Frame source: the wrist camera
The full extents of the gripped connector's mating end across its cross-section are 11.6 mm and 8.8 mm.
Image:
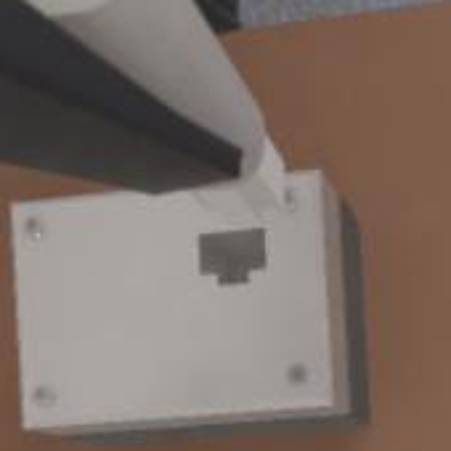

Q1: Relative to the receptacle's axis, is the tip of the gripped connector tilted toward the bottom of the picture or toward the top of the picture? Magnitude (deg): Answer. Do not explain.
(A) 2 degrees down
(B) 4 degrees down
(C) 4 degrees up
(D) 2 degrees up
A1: B
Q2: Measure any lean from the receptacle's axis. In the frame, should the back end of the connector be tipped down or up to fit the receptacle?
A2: down
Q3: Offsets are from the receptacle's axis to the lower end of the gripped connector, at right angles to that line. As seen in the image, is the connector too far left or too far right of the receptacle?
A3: Too far right
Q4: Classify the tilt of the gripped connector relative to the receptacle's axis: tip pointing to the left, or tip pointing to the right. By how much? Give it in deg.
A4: 0 degrees
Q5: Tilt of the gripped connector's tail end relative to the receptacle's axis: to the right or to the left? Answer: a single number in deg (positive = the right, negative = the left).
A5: 0
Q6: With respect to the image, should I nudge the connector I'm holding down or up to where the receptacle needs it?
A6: down
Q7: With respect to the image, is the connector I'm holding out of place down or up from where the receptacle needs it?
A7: up
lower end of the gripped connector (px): (246, 189)
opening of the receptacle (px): (232, 251)
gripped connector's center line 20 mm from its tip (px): (197, 126)
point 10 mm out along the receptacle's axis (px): (213, 235)
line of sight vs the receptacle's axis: 23 degrees
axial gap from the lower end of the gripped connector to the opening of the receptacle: 30 mm
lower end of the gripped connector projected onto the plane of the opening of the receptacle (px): (297, 244)
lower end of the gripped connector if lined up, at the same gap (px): (168, 198)
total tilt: 4 degrees
